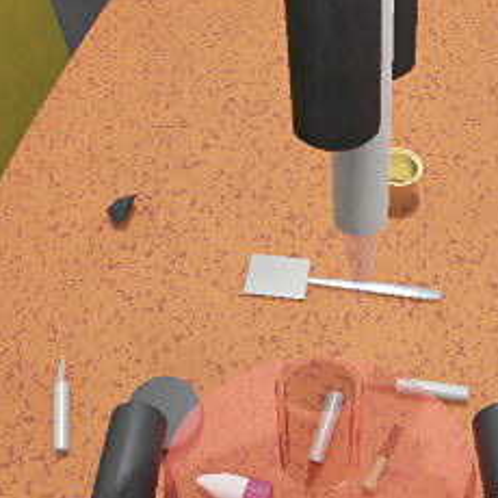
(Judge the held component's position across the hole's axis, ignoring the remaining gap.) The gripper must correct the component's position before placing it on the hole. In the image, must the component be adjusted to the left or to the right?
To the left
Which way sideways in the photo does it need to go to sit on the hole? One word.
left
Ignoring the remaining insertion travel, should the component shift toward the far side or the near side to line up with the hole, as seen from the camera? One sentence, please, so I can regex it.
It should shift toward the near side.
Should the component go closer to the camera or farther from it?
Closer
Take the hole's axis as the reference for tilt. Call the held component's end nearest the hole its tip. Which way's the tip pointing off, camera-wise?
Away from the camera.
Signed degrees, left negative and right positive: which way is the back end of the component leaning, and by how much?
-2°
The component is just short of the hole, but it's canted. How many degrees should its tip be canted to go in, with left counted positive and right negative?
+2°
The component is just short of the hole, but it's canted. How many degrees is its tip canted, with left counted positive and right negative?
-2°
